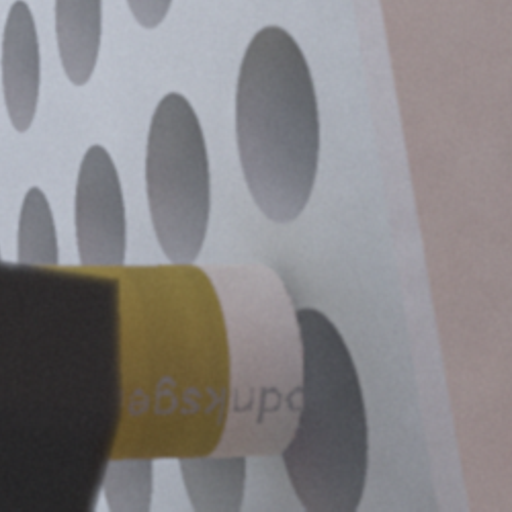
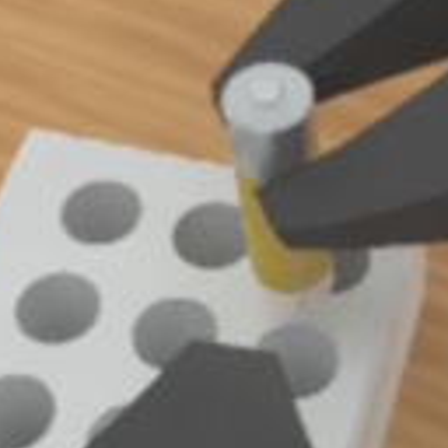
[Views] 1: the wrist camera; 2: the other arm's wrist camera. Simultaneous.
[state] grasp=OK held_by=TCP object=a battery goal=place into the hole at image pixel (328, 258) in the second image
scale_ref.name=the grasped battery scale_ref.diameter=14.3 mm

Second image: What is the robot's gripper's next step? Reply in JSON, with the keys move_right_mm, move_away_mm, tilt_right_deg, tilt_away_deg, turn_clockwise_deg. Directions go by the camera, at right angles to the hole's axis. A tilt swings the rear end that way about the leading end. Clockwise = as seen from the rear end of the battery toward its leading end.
{"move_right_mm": 6.5, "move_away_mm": 4.5, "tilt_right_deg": 2, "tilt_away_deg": 0, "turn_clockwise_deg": 0}
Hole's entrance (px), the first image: (317,416)
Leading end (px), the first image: (269,358)
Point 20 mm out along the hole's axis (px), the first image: (62,432)
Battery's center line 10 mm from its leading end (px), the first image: (149,360)
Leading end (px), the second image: (293,280)
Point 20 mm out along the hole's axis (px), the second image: (325,190)
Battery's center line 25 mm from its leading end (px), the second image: (281,194)
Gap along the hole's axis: 0.4 mm
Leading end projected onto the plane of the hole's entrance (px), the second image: (293,281)
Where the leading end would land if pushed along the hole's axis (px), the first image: (274,358)
